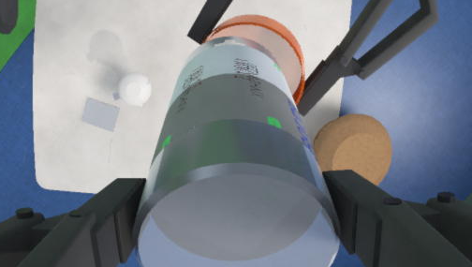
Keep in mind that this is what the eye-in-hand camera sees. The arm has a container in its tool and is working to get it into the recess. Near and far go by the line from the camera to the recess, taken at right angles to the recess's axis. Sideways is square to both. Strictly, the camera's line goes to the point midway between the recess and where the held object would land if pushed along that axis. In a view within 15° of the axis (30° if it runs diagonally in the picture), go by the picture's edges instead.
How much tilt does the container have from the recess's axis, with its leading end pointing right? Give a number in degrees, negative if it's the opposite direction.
-9
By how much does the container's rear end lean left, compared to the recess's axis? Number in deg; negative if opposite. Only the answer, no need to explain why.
-9
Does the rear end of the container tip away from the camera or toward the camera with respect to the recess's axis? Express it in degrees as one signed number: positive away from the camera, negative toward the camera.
-4
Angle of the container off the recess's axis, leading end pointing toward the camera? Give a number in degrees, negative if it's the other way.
-4
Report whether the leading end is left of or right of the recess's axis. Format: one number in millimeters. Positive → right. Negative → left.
-7.1
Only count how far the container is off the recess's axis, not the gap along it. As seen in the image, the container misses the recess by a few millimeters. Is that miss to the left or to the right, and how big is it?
To the left, 7.1 mm
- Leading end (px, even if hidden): (230,86)
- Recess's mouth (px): (247,78)
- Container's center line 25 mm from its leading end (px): (231,104)
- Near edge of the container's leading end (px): (248,41)
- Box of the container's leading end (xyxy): [182, 38, 279, 130]
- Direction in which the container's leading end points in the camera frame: [-0.03, -0.46, 0.89]
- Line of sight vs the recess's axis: 21 deg
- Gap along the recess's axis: 16.1 mm
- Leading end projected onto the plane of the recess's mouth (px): (235,77)
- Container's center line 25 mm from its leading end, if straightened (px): (222,104)
